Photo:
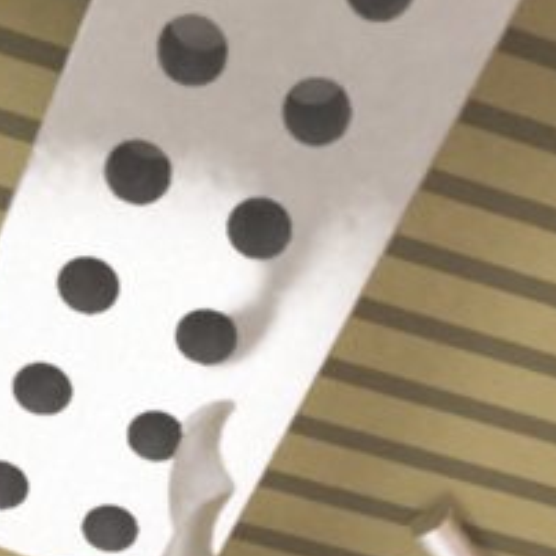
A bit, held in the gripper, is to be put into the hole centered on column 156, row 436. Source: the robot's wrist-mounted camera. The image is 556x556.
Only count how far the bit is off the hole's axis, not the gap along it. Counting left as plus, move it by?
7.0 mm

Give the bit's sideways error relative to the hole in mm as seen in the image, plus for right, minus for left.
+7.0 mm

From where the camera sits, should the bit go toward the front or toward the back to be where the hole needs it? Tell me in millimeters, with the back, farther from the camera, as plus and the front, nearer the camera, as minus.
+10.3 mm

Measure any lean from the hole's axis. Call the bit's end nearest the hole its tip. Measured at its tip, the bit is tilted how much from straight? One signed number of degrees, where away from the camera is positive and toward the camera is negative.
-2.3°

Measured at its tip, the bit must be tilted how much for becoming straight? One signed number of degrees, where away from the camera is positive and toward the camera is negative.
+2.3°

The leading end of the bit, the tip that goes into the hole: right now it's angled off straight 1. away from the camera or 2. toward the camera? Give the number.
2
